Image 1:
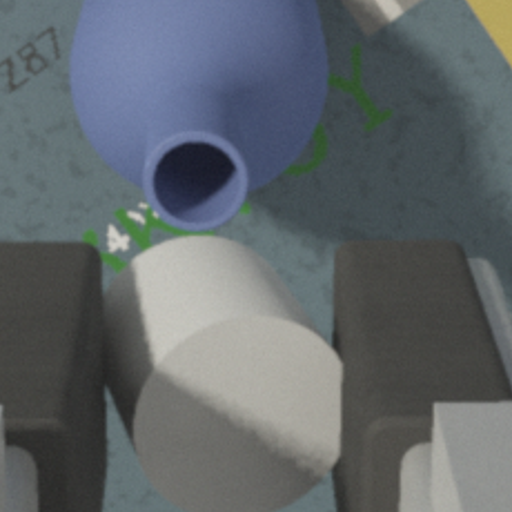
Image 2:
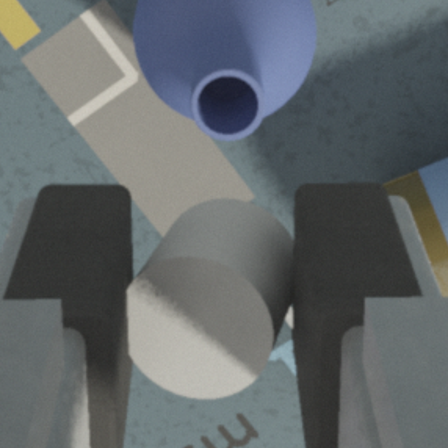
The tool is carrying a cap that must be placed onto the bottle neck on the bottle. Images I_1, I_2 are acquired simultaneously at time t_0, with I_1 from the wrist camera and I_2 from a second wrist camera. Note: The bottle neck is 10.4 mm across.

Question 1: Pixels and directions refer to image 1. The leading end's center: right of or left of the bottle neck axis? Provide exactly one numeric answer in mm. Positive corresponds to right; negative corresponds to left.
0.0
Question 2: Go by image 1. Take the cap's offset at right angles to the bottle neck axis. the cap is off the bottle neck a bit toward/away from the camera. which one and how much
toward, 3.7 mm
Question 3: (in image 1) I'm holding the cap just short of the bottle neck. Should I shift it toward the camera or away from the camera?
I should shift it away from the camera.
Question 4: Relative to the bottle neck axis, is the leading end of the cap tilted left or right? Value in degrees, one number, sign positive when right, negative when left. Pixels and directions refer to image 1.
-13
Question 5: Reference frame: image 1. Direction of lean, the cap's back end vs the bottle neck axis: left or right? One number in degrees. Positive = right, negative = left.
13
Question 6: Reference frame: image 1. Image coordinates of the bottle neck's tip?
(196, 182)
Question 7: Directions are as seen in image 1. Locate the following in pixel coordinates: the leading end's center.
(192, 329)
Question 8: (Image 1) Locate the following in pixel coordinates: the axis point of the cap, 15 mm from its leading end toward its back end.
(241, 414)
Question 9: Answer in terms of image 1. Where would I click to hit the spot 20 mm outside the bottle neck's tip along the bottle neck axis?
(193, 255)
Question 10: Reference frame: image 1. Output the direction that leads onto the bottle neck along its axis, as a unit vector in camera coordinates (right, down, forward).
[-0.02, -0.37, 0.93]
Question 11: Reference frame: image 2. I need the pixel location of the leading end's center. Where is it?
(231, 263)
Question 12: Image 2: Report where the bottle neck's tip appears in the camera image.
(227, 105)
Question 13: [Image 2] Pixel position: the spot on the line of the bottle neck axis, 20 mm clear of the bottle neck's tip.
(229, 153)
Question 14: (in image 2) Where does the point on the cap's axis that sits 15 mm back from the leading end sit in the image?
(197, 325)
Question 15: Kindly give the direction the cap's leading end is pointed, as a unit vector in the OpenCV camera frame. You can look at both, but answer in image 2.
[0.21, -0.36, 0.91]
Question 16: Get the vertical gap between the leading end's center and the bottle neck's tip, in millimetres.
45.3 mm
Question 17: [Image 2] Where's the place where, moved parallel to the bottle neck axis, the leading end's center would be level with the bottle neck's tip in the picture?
(226, 131)
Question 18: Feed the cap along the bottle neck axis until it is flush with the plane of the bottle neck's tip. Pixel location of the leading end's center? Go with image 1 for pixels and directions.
(197, 146)
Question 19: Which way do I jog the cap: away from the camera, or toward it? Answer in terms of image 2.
toward
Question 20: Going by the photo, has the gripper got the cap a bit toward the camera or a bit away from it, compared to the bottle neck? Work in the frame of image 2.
A bit away from the camera, 3.7 mm.
